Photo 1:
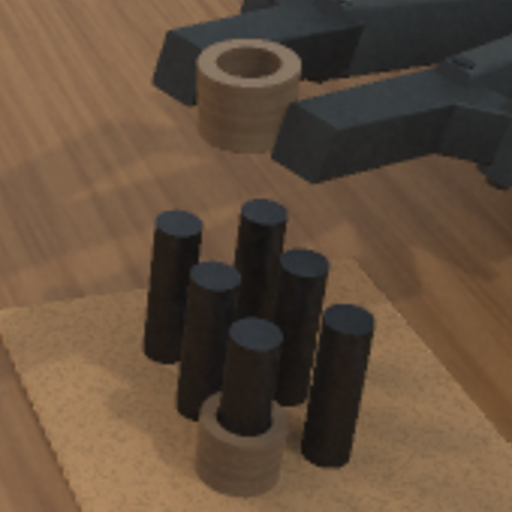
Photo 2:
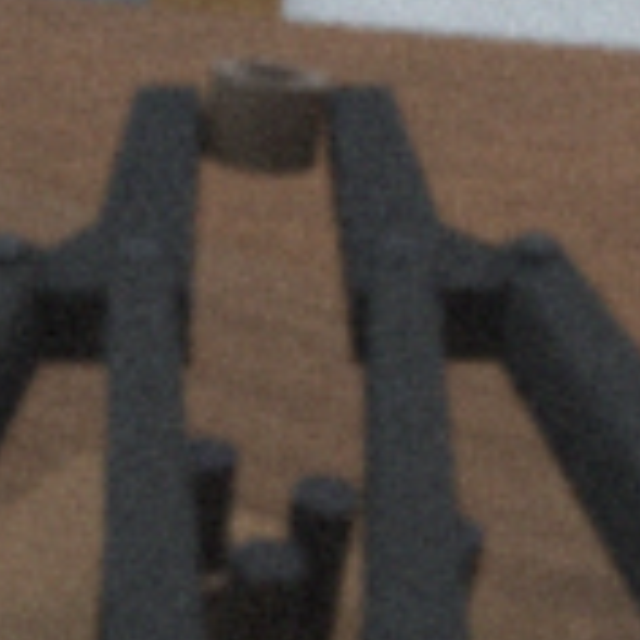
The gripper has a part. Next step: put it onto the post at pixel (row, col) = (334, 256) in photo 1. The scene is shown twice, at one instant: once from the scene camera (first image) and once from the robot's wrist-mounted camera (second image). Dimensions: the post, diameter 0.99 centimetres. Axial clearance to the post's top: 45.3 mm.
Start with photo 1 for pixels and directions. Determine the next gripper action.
Swing the part's rear end 4.4° right, pivoting on its lower end. Shift the part 0.7 cm right and 0.4 cm farther from the camera. Then slide it straight on.
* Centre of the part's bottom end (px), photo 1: (246,128)
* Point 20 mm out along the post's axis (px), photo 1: (268,244)
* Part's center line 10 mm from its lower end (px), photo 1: (248,77)
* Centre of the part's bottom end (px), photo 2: (257,158)
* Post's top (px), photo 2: (207,452)
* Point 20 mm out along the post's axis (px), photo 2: (219,337)
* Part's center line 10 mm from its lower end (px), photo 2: (268,91)
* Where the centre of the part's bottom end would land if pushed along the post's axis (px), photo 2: (226,429)
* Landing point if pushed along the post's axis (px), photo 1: (219,342)
